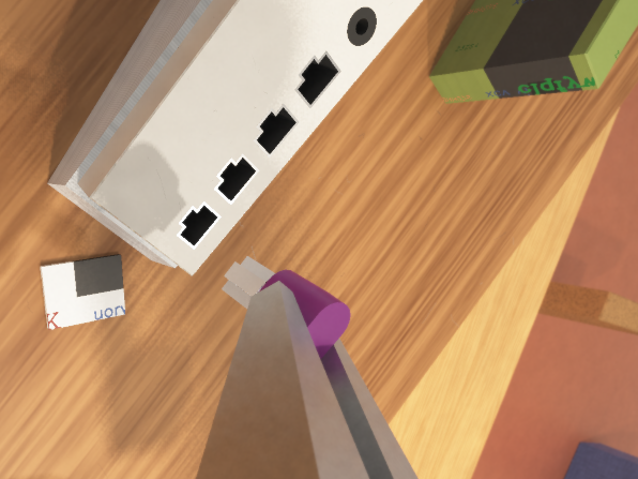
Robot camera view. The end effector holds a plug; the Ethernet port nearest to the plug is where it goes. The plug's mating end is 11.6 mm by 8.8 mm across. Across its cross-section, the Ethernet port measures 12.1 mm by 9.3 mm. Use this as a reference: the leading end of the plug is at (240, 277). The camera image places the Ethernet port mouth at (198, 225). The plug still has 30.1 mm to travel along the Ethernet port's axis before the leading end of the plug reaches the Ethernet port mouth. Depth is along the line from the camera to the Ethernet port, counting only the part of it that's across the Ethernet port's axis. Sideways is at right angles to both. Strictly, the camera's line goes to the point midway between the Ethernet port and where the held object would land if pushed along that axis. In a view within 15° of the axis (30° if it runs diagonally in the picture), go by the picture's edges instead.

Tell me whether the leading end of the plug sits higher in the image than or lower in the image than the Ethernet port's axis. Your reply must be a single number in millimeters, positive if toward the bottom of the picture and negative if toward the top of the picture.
3.8
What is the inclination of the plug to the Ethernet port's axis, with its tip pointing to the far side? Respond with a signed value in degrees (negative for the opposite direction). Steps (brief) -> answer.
Tip at (240, 277)
30 mm back along its center line: (308, 325)
If it were straight, that would be at (298, 328)
The difference has a component of 5.1 px to the far side
At about 3.01 px/mm, that's 5.1 / 3.01 = 1.7 mm
Its rear end leans asin(1.7 / 30) = 3° that way, so its tip points to the near side
Answer: -3
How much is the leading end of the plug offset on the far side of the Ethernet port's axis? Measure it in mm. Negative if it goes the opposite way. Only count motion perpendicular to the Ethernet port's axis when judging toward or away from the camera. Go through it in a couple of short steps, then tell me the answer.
Tip at (240, 277), Ethernet port at (198, 225)
Gap along the axis ≈ 30.1 mm
Pushed straight in, it lands at (198, 241)
Its miss has a component of 9.8 px to the far side
Scale that way ≈ 2.62 px/mm
Offset = 9.8 / 2.62 = 3.7 mm
Answer: 3.7
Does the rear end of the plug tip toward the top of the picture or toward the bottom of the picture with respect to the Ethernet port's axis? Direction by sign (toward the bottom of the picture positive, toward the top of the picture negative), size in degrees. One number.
-4
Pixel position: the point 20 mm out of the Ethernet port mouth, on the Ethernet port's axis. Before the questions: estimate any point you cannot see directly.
(225, 247)
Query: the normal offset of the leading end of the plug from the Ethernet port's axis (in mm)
5.3
